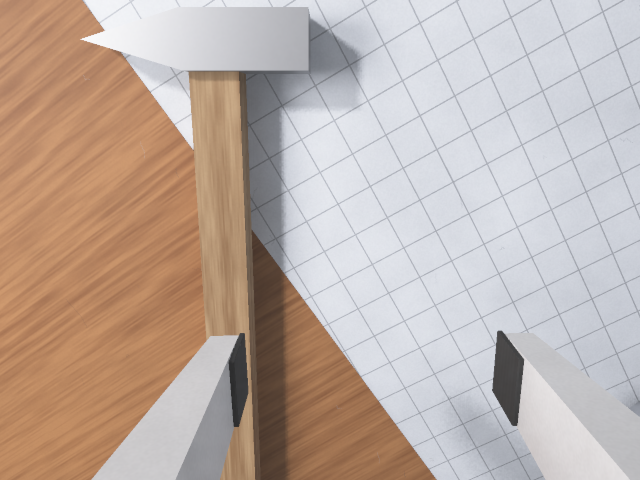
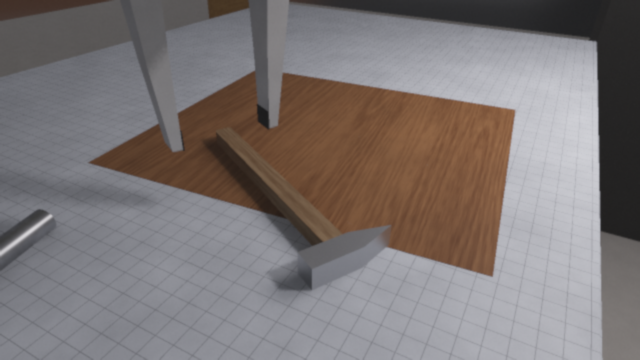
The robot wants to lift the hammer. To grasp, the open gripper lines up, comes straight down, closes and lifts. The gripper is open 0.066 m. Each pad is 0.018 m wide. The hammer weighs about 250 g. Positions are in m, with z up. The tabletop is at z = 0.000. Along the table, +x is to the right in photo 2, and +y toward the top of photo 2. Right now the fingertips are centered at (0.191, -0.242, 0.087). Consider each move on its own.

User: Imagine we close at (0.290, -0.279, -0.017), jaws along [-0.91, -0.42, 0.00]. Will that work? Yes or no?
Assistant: No

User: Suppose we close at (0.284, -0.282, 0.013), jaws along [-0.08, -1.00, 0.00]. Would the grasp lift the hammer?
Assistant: Yes

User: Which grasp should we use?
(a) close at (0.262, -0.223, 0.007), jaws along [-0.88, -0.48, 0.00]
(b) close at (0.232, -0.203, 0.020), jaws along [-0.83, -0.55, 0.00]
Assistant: (a)

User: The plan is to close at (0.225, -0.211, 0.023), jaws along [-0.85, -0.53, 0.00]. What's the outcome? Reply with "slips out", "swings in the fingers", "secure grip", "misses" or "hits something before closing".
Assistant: misses

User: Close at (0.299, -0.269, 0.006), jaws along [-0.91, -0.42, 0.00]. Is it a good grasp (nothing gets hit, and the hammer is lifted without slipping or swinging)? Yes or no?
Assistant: No

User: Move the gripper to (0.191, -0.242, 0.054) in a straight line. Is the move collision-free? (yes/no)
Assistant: yes

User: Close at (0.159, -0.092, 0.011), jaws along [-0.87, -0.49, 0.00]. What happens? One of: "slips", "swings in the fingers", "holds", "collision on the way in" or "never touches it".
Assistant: swings in the fingers

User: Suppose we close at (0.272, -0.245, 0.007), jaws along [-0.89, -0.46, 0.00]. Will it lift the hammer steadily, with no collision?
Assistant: Yes.

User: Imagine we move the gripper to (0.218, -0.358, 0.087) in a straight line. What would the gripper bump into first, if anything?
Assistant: Nothing

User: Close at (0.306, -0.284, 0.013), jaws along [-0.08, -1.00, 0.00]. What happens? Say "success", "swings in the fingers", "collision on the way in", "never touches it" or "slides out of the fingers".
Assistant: success

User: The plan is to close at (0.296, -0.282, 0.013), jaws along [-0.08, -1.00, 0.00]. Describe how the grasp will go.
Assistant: It's held firmly, and lifts cleanly.

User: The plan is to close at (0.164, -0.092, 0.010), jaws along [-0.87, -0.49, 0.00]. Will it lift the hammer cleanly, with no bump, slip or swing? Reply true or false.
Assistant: false
